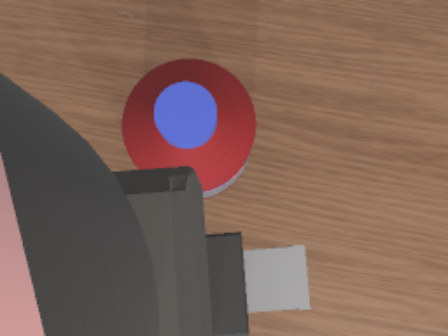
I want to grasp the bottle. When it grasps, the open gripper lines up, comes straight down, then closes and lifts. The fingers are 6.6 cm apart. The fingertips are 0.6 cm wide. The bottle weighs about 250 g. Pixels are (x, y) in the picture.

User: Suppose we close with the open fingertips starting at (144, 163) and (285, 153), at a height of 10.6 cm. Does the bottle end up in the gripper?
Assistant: No.
